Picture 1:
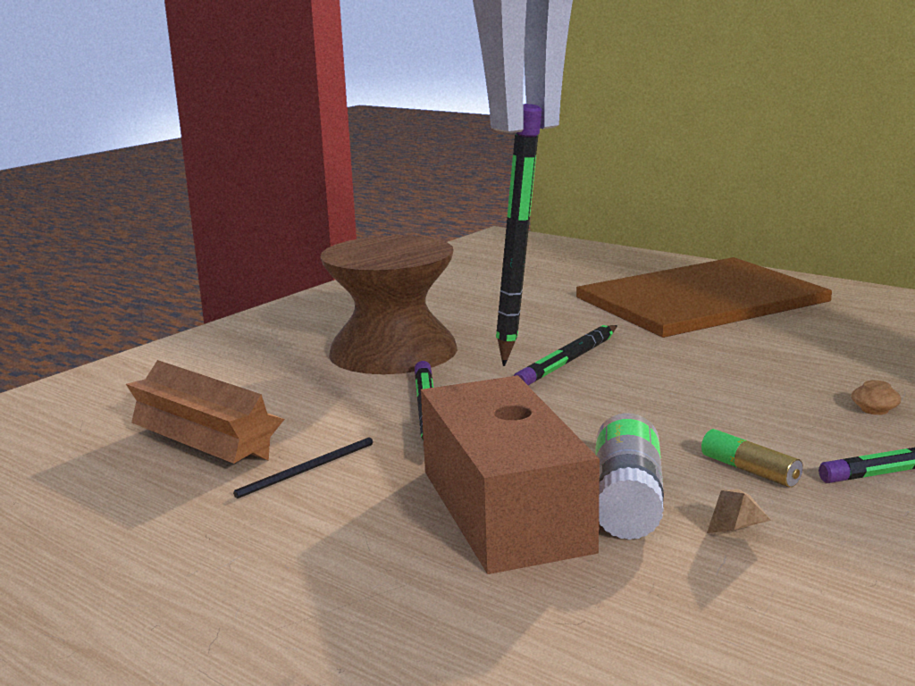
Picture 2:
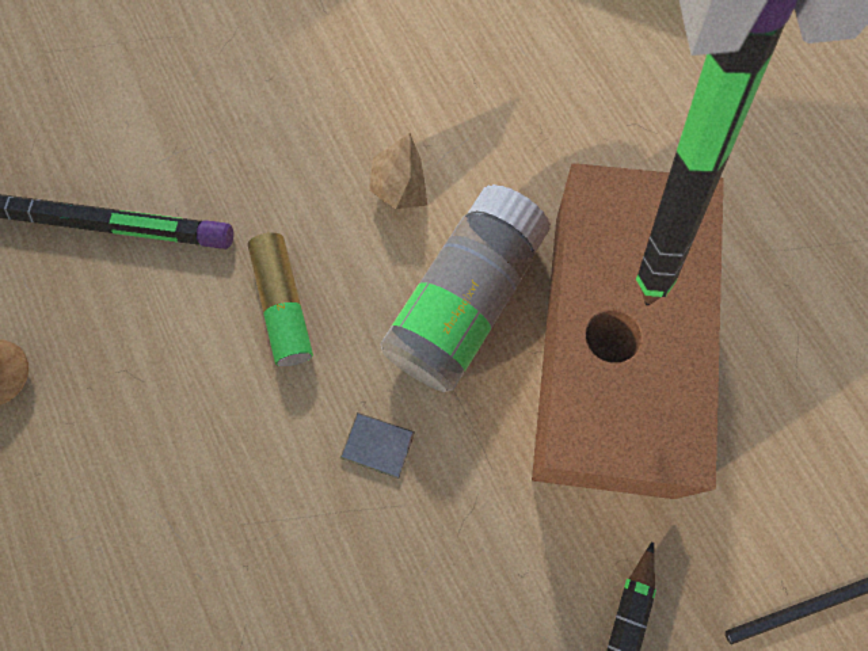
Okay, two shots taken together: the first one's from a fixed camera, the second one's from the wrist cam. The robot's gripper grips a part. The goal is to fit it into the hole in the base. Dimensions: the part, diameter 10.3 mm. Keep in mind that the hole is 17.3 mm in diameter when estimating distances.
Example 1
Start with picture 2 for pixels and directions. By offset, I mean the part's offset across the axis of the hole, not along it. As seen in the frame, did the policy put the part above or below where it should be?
Above

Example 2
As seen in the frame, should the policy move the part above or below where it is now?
Below

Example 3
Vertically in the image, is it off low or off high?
High

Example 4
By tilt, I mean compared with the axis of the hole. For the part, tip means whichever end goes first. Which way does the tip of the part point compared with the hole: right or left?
Right

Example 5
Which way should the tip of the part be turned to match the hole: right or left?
Left

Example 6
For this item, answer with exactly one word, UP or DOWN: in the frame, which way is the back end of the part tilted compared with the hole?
UP

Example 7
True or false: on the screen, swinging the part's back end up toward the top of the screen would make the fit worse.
True

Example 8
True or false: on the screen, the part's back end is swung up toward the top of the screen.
True

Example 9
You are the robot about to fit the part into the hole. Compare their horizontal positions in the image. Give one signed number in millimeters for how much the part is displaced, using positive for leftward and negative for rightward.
-4.9 mm

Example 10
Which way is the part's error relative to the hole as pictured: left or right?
Right

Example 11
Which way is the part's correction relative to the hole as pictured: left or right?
Left
